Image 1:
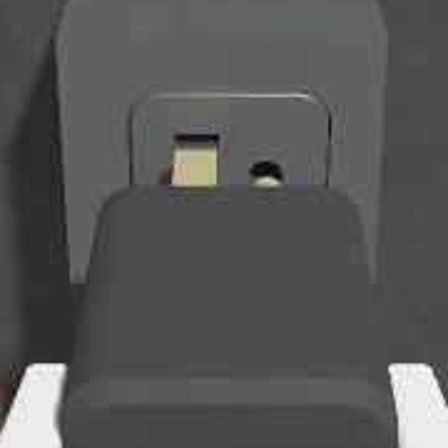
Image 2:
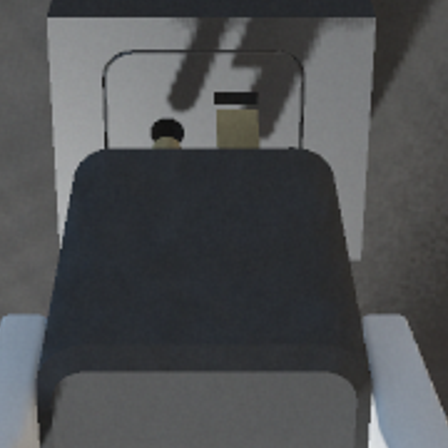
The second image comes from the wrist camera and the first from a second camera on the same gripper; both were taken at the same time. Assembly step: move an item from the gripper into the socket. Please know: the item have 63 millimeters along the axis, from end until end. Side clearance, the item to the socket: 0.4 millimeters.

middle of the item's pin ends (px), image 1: (229, 188)
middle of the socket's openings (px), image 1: (229, 176)
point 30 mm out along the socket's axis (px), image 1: (229, 283)
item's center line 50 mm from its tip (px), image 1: (228, 399)
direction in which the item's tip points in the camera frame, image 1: [0.00, -0.39, 0.92]
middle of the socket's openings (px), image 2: (203, 132)
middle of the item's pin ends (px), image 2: (203, 148)
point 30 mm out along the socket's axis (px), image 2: (203, 241)
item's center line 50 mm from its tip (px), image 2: (204, 363)
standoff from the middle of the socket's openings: 4.4 mm
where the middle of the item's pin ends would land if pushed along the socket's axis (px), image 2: (203, 134)
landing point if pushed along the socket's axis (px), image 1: (229, 175)
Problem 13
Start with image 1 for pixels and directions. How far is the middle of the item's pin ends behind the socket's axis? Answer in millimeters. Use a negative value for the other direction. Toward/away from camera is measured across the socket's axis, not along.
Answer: -0.2
